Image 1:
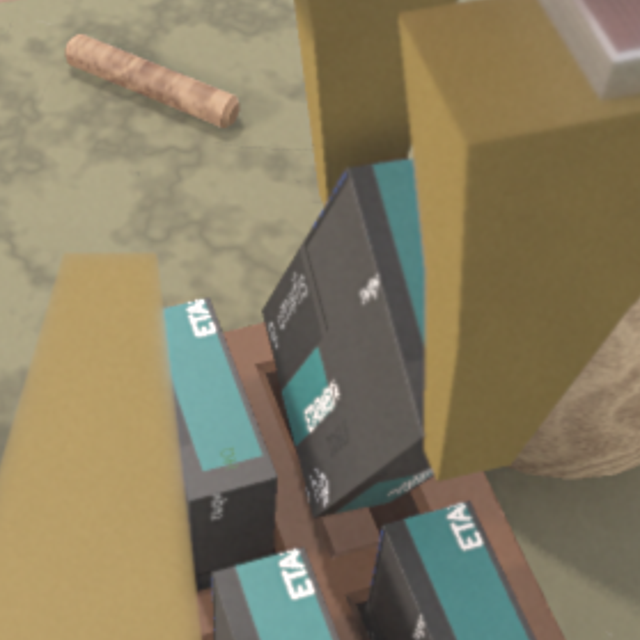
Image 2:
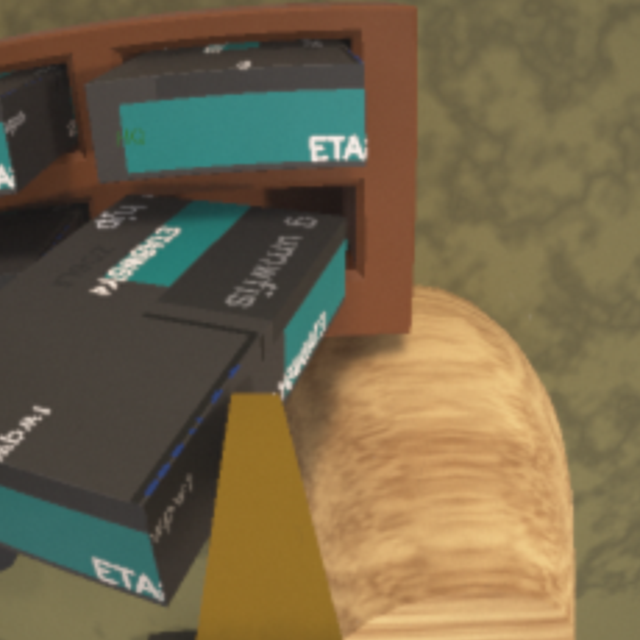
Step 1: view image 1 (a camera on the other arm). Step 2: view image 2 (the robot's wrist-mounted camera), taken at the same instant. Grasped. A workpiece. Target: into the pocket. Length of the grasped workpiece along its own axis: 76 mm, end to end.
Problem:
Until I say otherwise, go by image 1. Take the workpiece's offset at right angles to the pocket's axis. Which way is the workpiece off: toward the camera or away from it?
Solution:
Toward the camera, 4.4 mm.
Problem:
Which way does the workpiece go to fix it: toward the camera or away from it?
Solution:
Away from the camera, 4.4 mm.
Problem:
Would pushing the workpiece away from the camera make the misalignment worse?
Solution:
No
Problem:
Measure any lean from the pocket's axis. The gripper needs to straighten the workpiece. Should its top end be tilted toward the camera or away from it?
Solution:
away
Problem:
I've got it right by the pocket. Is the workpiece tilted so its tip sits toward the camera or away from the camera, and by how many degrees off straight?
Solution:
Tip away from the camera, 17°
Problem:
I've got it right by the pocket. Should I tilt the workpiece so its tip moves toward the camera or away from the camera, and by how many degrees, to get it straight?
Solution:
Tip toward the camera, 17°
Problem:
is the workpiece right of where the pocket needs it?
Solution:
no
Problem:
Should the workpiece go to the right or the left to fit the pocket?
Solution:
It should go to the right.
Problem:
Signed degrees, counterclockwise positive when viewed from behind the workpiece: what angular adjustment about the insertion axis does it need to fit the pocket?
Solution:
+2
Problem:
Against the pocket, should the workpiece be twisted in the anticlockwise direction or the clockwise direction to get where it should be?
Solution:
anticlockwise
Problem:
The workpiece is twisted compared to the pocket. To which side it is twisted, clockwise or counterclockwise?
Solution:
Clockwise
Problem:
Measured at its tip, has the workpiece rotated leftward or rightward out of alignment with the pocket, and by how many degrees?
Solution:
Leftward, 12°
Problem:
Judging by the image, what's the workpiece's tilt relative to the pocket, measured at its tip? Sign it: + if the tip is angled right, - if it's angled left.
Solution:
-12°
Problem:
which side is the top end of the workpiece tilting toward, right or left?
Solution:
right
